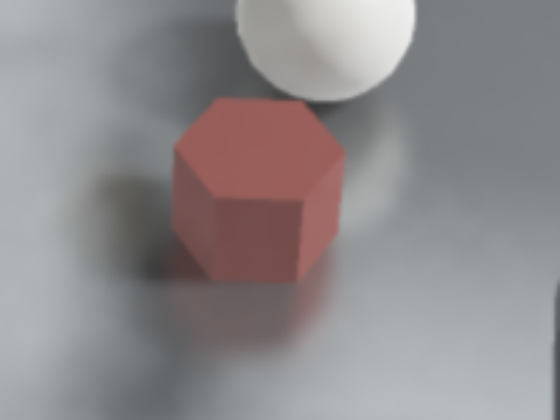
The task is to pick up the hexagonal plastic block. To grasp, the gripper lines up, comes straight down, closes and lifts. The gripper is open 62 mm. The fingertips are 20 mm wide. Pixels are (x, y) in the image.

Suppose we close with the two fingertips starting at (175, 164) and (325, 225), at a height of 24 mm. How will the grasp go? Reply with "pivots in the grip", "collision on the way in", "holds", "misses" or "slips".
holds
